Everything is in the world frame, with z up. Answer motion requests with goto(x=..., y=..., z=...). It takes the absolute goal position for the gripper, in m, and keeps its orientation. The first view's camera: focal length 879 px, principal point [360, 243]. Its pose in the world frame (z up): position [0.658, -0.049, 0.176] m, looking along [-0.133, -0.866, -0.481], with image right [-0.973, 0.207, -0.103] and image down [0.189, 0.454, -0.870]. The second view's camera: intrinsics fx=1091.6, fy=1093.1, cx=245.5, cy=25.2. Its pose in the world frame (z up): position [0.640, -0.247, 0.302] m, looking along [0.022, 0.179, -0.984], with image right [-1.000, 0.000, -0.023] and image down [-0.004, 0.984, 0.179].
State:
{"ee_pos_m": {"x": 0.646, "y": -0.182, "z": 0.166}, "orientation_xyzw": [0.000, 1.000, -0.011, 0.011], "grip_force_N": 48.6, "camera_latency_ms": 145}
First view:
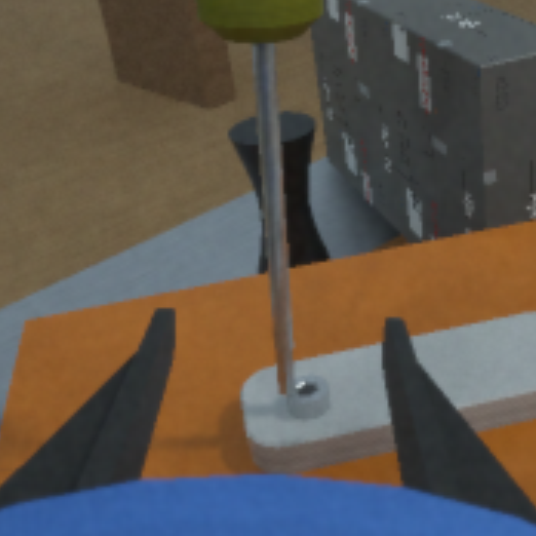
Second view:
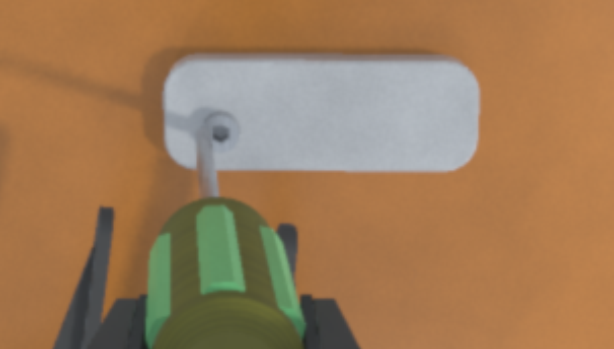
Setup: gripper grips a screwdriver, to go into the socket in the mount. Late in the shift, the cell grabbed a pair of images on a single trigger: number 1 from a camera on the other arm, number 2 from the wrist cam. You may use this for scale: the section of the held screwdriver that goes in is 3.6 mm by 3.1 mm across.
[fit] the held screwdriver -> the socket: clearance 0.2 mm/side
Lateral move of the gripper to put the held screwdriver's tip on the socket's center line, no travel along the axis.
goto(x=0.642, y=-0.182, z=0.166)
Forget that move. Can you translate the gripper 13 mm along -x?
goto(x=0.633, y=-0.182, z=0.166)
